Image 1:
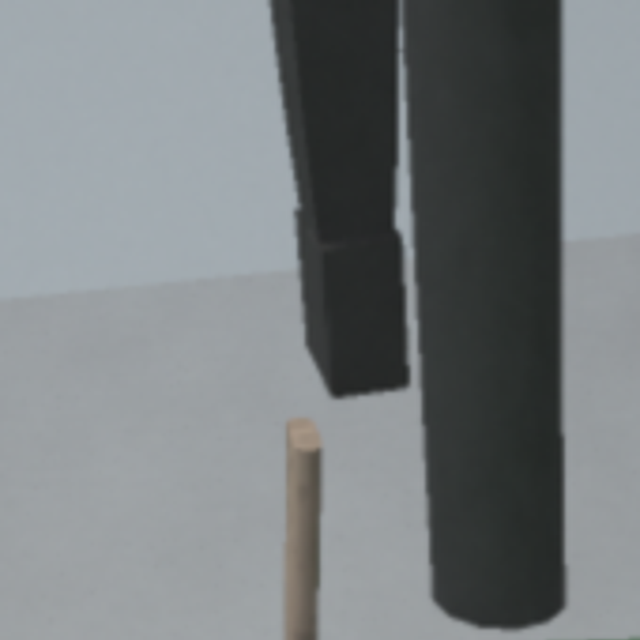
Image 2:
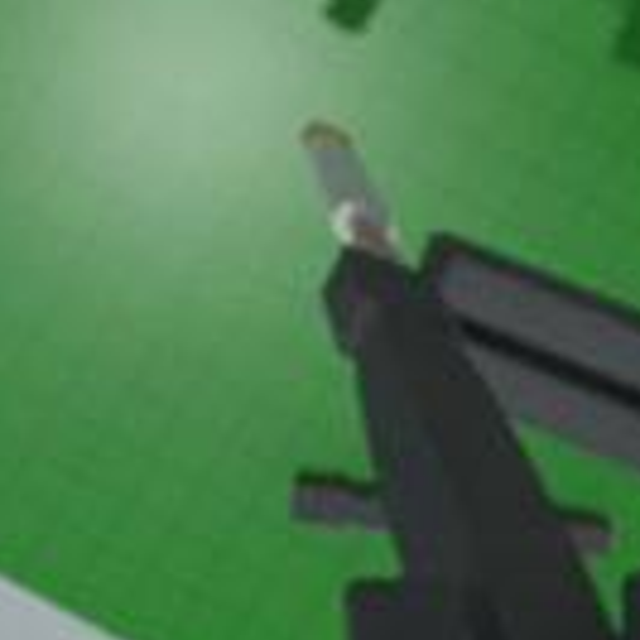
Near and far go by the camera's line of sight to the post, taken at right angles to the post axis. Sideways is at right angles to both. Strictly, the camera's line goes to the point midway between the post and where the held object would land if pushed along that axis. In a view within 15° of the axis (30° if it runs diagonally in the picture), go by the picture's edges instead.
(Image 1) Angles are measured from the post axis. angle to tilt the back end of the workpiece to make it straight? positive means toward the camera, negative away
-7°
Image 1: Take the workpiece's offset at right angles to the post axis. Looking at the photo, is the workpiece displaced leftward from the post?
No
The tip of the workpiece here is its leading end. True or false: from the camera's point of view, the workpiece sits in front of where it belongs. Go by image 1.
False
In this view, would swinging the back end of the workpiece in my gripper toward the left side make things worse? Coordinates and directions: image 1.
Yes
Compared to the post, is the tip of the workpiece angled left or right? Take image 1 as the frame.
Right.
